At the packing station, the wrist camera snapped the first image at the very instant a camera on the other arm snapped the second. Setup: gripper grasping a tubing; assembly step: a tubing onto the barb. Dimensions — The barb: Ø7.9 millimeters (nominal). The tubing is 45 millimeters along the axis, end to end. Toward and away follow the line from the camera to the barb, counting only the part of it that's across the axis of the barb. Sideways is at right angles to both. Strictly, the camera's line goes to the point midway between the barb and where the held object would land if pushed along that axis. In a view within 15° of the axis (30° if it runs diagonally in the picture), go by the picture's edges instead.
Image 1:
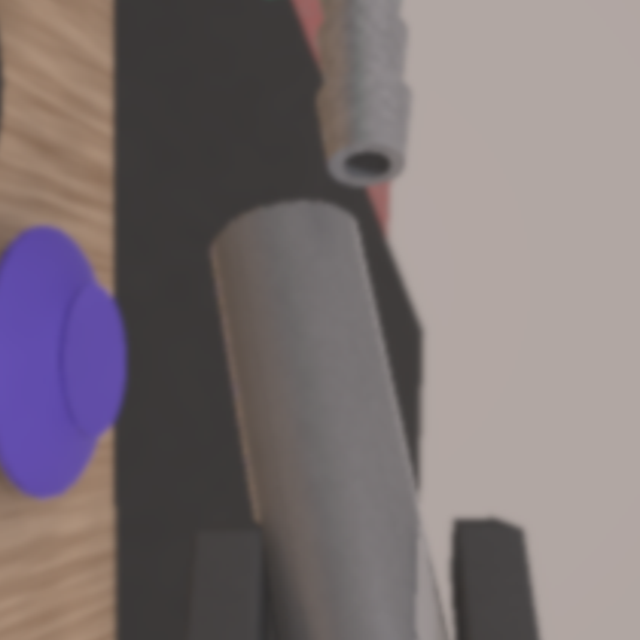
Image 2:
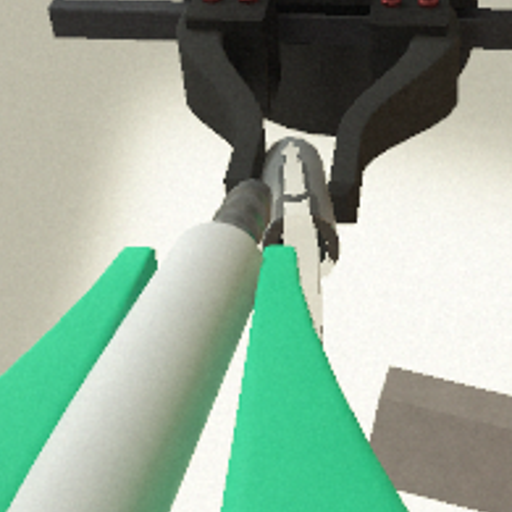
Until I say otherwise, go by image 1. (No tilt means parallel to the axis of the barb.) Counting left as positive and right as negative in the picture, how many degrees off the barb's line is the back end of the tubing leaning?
-9.8°
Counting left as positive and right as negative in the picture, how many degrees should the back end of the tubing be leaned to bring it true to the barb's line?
9.8°
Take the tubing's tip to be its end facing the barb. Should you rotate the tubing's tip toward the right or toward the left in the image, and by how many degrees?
Toward the right, 9.8°
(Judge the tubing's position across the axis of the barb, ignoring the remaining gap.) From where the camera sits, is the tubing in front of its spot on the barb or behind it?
behind
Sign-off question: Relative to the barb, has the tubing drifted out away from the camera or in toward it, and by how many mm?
Out away from the camera, 9.3 mm
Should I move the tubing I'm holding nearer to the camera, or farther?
I should move it nearer.
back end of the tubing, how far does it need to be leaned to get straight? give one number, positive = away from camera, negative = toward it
-2.3°
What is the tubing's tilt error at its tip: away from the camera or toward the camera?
The tip is off by 2.3° toward the camera.
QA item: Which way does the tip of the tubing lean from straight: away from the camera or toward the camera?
The tip leans 2.3° toward the camera.
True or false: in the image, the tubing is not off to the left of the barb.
False
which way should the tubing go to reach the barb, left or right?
right
